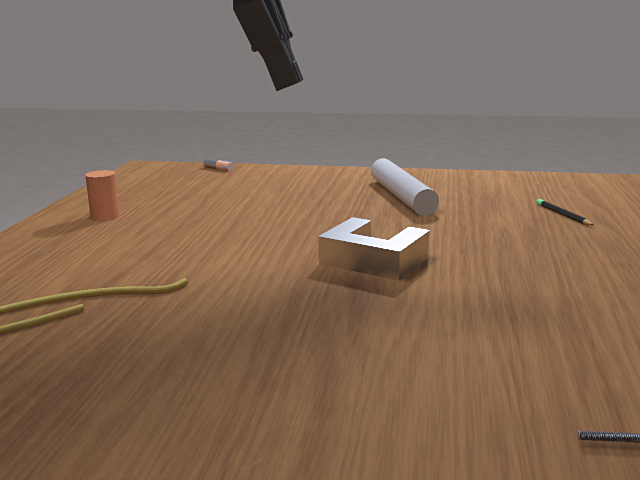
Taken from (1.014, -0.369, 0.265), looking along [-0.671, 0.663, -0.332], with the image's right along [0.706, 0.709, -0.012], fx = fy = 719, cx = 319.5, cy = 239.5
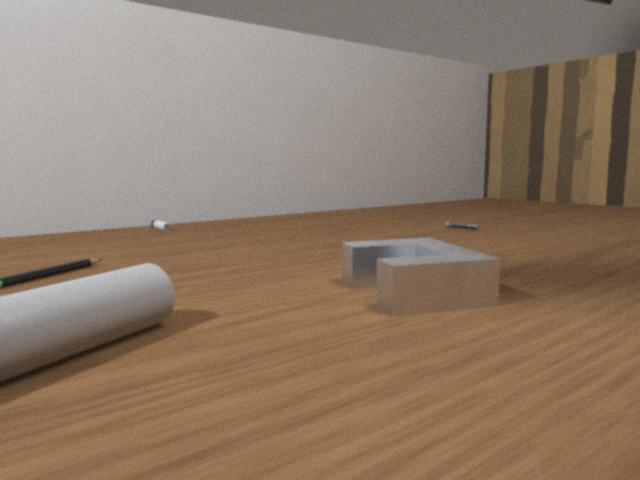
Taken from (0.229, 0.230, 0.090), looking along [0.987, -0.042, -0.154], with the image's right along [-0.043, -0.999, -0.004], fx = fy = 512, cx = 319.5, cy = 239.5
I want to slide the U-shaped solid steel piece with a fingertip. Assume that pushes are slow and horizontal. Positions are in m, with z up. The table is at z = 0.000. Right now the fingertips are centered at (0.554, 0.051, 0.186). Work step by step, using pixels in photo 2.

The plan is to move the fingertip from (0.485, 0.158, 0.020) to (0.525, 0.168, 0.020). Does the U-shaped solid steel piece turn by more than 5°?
Center of mass: (420, 271)
Path: (436, 293) to (402, 276)
Looking along the push, its line passes 0.030 m left of the center of mass.
Pushing on the left turns it clockwise.
Answer: Yes.
